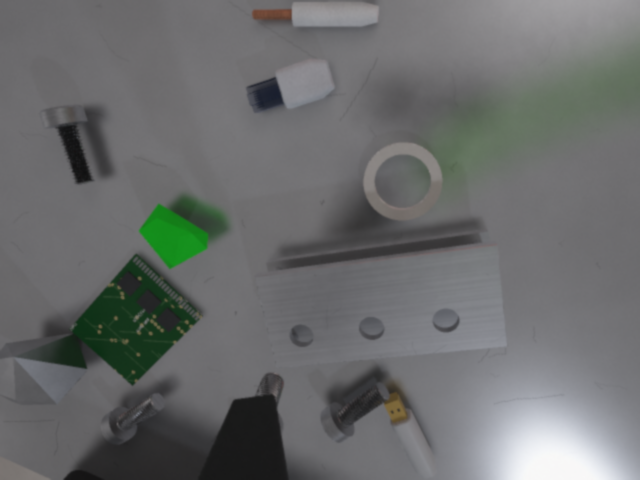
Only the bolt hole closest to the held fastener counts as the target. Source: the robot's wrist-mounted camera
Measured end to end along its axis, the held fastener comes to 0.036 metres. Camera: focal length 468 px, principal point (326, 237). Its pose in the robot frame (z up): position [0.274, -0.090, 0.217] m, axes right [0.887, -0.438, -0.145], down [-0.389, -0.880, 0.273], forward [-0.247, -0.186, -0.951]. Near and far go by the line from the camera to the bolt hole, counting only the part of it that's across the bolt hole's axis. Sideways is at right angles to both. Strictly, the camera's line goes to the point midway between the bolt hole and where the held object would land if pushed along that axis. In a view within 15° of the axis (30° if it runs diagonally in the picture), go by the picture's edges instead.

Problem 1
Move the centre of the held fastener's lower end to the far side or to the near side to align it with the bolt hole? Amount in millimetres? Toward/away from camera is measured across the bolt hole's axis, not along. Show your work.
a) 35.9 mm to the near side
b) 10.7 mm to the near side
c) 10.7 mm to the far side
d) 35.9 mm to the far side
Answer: Tip at (272, 382), bolt hole at (301, 335)
Gap along the axis ≈ 25.5 mm
Pushed straight in, it lands at (286, 351)
Its miss has a component of 20.1 px to the far side
Scale that way ≈ 1.88 px/mm
Offset = 20.1 / 1.88 = 10.7 mm
Answer: b

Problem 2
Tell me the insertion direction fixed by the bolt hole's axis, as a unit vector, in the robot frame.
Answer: [0.00, 0.00, -1.00]

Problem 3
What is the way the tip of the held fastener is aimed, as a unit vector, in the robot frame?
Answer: [-0.07, 0.00, -1.00]

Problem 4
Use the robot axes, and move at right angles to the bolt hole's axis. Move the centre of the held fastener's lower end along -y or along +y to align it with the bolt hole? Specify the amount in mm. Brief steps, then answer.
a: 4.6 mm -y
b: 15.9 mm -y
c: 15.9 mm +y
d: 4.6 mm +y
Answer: Move right ≈ 3.5 mm, along [0.67, -0.74, 0.00]
Move to the far side ≈ -10.7 mm, along [-0.74, -0.67, 0.00]
y: 3.5 × -0.74 + -10.7 × -0.67 = 4.6 mm
Answer: d

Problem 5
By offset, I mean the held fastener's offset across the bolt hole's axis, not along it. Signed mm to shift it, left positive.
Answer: -3.5 mm

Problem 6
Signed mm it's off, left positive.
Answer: 3.5 mm

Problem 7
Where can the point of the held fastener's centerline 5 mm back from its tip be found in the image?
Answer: (270, 388)

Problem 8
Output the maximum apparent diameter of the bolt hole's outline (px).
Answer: 25

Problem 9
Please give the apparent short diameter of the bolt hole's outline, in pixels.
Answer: 22

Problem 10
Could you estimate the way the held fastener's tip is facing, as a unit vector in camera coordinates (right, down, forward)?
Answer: [0.08, -0.24, 0.97]

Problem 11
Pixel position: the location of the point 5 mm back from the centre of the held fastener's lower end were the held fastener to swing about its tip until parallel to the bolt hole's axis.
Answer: (269, 389)
